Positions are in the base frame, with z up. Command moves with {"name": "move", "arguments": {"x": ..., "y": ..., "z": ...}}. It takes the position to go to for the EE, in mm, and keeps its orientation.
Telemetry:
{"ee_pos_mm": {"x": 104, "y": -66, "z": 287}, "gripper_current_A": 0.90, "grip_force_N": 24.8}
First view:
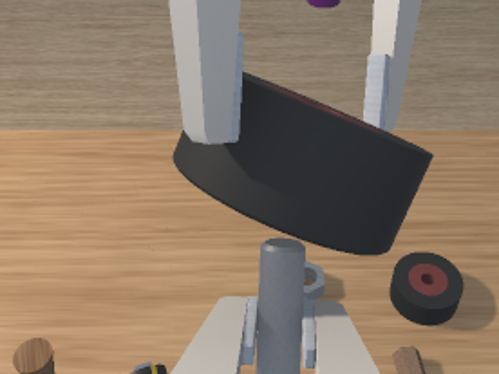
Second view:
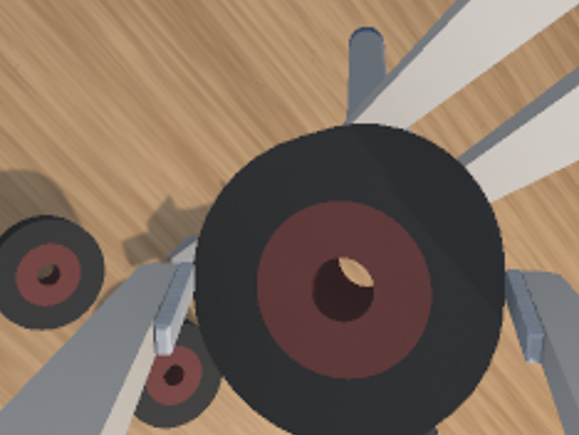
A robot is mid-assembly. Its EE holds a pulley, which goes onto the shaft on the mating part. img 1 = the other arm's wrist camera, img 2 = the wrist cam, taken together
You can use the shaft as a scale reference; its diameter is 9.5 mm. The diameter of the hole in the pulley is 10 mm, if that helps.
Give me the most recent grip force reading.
24.8 N

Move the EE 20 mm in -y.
{"name": "move", "arguments": {"x": 104, "y": -86, "z": 287}}
